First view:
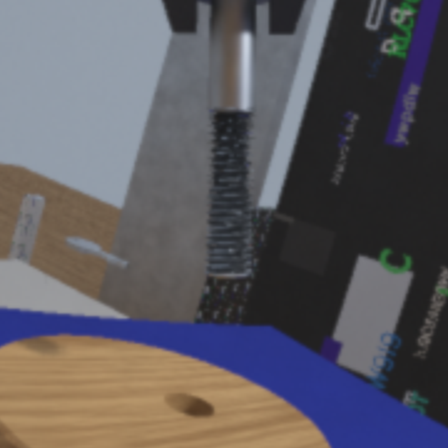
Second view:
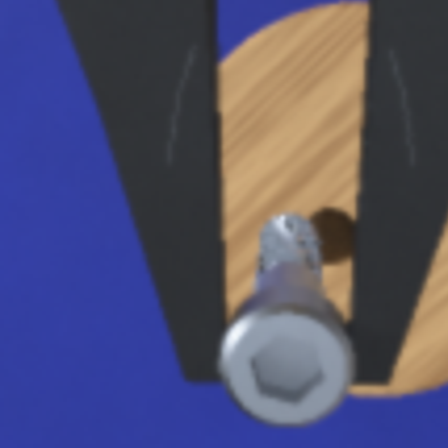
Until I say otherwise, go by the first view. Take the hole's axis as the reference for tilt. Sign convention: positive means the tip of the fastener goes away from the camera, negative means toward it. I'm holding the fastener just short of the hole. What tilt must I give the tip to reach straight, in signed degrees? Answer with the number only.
2
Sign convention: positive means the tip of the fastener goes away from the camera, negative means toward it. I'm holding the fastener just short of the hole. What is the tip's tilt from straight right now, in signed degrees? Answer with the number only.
-2
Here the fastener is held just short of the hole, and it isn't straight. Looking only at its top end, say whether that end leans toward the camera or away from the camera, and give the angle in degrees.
Away from the camera, 2°
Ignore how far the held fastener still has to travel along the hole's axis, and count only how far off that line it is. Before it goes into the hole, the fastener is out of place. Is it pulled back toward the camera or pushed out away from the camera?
Pulled back
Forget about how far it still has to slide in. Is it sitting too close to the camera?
Yes
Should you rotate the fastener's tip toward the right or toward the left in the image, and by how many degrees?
Toward the left, 15°
